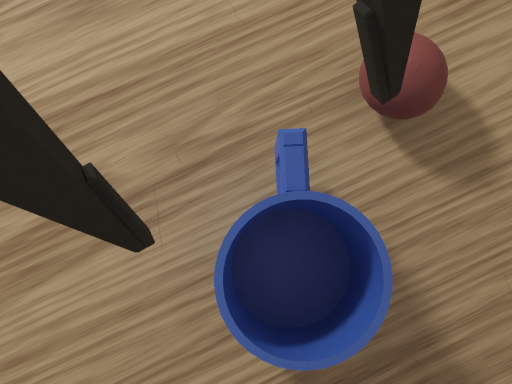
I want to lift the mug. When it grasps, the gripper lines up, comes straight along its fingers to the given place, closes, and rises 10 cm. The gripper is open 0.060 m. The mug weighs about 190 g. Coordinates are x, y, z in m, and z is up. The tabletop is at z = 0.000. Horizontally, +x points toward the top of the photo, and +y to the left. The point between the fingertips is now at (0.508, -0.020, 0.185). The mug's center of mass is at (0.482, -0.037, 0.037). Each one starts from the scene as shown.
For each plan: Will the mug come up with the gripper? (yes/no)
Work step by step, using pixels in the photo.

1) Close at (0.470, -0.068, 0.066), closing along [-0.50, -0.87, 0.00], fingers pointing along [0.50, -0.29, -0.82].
Open fingertips: (312, 252) and (435, 323)
Their height above the table: 0.066 m
Way in: clear.
The fingers overlap it by 0.025 m from their tips.
Width at the pads: 0.006 m
Once gripped, the pads press on it about 10° from head-on.
Weight: about 190 g
Center of mass: (294, 258)
The pads can hold that.
Answer: yes

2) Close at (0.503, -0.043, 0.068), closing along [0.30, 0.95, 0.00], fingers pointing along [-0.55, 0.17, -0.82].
Open fingertips: (246, 190) and (380, 232)
Their height above the table: 0.068 m
Way in: clear.
The fingers overlap it by 0.016 m from their tips.
Width at the pads: 0.043 m
Once gripped, the pads press on it head-on.
Weight: about 190 g
Center of mass: (294, 258)
The pads can hold that.
Answer: yes

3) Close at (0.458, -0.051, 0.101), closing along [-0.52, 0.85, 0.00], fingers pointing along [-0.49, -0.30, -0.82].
Open fingertips: (275, 372) and (414, 286)
Their height above the table: 0.101 m
Way in: clear.
Between the pads: nothing. They close 0.017 m short of it.
Answer: no
